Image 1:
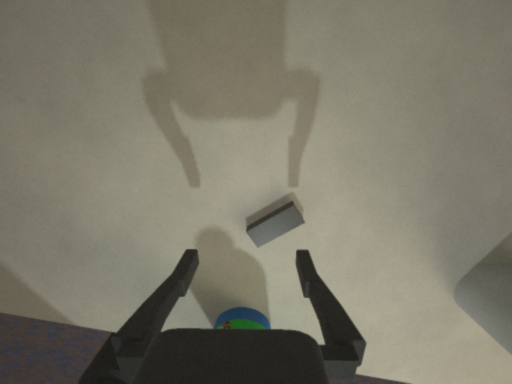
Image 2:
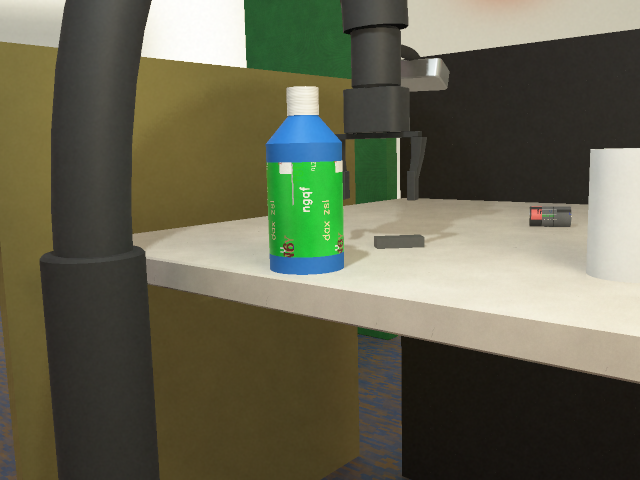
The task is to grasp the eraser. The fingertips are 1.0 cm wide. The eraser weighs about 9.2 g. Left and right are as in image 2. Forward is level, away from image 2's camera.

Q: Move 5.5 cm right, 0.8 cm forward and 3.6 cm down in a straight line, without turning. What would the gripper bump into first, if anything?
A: Nothing
